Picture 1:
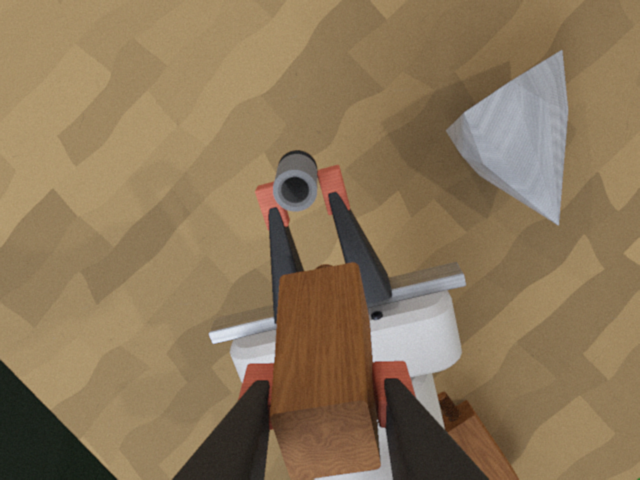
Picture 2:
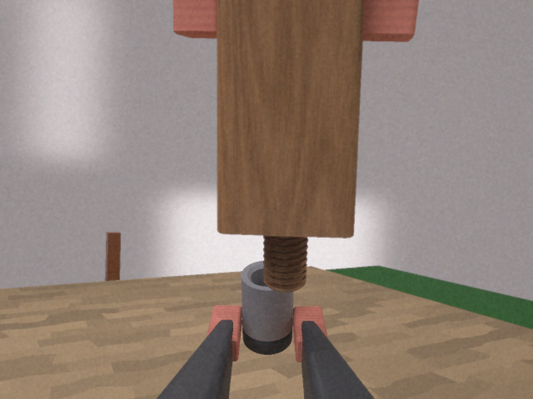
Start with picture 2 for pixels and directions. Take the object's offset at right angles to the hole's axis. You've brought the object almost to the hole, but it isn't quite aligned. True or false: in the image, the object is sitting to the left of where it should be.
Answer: False

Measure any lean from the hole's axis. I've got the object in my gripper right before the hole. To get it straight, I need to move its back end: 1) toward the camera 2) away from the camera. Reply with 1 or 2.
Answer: 1

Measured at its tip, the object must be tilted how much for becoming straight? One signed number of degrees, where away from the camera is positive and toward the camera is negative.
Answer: +2°

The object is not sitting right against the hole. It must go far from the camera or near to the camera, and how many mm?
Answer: Far from the camera, by 27.6 mm.
